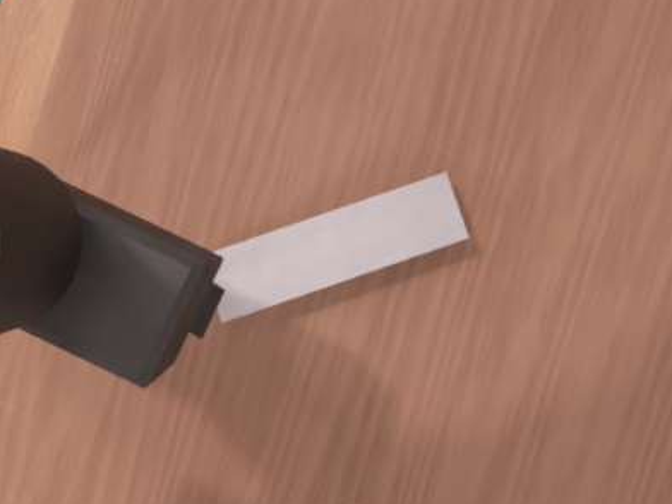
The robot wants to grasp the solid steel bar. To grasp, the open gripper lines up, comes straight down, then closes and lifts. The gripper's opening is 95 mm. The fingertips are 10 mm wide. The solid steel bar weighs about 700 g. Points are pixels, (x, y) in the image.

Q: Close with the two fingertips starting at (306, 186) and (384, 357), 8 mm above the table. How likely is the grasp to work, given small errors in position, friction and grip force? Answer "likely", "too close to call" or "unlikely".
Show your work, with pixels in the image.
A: Way in: clear.
The fingers overlap it by 12 mm from their tips.
Width at the pads: 34 mm
Once gripped, the pads press on it head-on.
Weight: about 700 g
Center of mass: (334, 246), 1 mm horizontally from the middle of where it's gripped
The pads can hold that.
Answer: likely
